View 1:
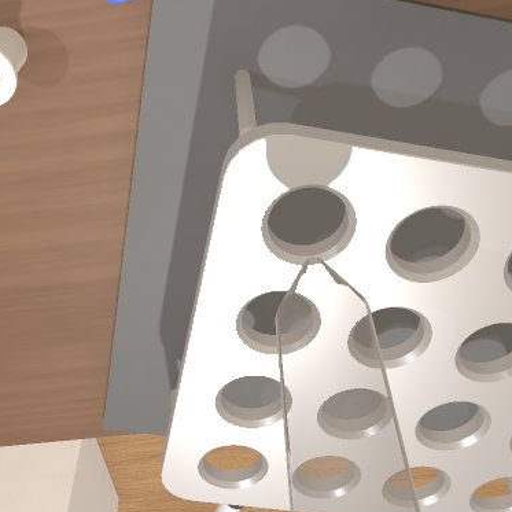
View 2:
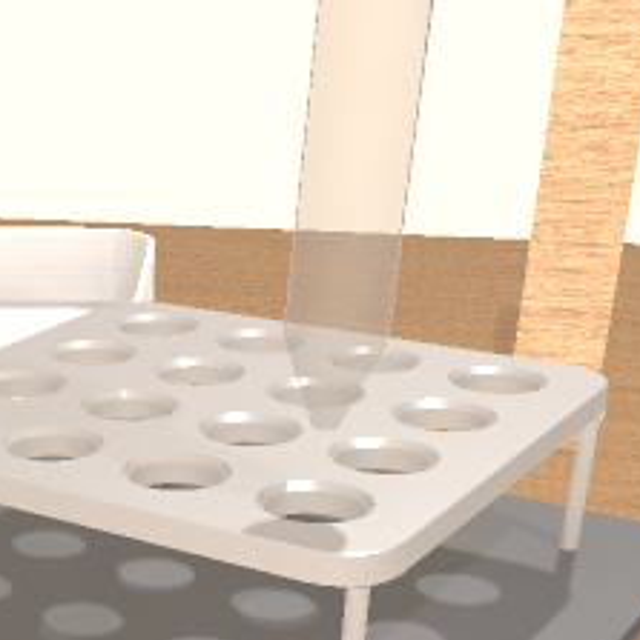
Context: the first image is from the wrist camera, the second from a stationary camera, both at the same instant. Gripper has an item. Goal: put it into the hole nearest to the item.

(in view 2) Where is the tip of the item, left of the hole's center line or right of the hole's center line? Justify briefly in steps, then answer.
Leading end at (325, 426), hole at (314, 501)
Gap along the axis ≈ 18.4 mm
Pushed straight in, it lands at (318, 500)
Its miss has a component of 3.7 px right
Scale that way ≈ 4.32 px/mm
Offset = 3.7 / 4.32 = 0.9 mm
=> Right
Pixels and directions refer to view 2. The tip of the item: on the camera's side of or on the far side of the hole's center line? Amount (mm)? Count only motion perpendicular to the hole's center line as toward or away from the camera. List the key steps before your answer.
View 2: leading end at (325, 426), hole at (314, 501)
View 1: leading end at (313, 265), hole at (308, 226)
Let g be the gap along the axis, d the offset away from view 2's camera, and s the offset to the right in view 2
s ≈ 0.9 mm
In view 2 it looks 17.3 mm out along the axis: 0.93 g + 0.36 d = 17.3
In view 1 it looks 10.5 mm out along the axis: 0.55 g + 0.83 d - 0.01 s = 10.5
Solving: g = 18.4 mm, d = 0.5 mm
=> Far side, 0.5 mm
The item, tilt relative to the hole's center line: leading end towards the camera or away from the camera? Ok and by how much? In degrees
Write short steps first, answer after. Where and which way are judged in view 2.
If it were straight, the item would be seen about 71° from end-on
It's seen about 74° from end-on
Its rear end leans 74 - 71 = 3° away from the camera, so its leading end points towards the camera
=> Towards, 3°
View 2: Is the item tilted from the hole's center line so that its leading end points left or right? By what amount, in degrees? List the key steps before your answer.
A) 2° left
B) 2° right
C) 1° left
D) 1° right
Leading end at (325, 426)
50 mm back along its center line: (351, 204)
If it were straight, that would be at (343, 205)
The difference has a component of 7.3 px right
At about 4.75 px/mm, that's 7.3 / 4.75 = 1.5 mm
Its rear end leans asin(1.5 / 50) = 2° that way, so its leading end points left
=> A
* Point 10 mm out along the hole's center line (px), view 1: (312, 246)
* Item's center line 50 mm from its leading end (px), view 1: (338, 414)
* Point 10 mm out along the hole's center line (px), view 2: (318, 461)
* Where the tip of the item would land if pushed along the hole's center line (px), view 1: (306, 228)
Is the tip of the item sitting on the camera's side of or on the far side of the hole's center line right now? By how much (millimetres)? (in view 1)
Far side, 0.4 mm
